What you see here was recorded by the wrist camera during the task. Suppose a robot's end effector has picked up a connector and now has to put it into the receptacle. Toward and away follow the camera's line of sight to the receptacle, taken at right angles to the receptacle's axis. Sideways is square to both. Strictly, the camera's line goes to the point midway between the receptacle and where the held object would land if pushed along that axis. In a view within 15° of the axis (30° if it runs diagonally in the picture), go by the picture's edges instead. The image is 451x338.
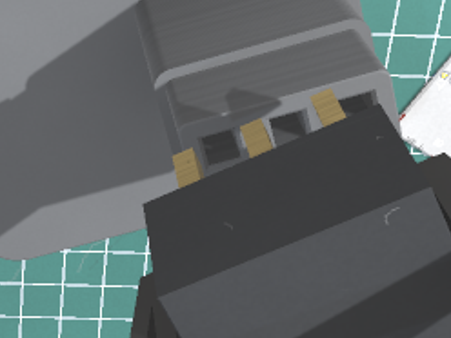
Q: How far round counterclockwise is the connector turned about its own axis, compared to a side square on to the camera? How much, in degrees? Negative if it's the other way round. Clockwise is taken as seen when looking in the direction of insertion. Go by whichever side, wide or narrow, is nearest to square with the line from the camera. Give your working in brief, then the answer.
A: Across its leading end, its midline runs from [191, 192] to [347, 126]
Square to the camera, that would run from [188, 187] to [349, 132]
So it's rolled about 5° counterclockwise
=> +5
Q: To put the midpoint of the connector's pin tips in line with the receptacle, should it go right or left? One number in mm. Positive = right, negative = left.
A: +4.3
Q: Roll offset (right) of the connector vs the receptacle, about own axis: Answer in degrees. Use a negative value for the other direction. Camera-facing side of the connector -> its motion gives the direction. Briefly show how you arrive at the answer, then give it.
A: Across its leading end, its midline runs from [191, 192] to [347, 126]
Matched to the receptacle, that would run from [186, 180] to [351, 138]
So it's rolled about 10° left
=> -10
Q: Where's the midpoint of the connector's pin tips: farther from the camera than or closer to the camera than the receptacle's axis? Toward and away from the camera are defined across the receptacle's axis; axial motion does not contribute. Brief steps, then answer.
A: Leading end at [268, 159], receptacle at [296, 160]
Gap along the axis ≈ 10.0 mm
Pushed straight in, it lands at [256, 131]
Its miss has a component of 42.1 px closer to the camera
Scale that way ≈ 4.98 px/mm
Offset = 42.1 / 4.98 = 8.5 mm
=> closer
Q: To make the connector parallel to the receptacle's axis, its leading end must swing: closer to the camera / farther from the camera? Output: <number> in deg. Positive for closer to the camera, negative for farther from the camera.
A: 0
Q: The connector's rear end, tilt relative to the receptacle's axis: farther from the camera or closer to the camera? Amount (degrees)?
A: 0°
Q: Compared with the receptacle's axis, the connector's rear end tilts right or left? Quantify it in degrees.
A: 1° left
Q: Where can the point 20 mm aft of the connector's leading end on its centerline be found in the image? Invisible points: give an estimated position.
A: [293, 228]
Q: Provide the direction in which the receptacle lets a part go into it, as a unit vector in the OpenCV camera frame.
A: [-0.03, -0.40, 0.91]
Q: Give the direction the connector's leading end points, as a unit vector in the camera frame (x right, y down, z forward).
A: [0.00, -0.41, 0.91]
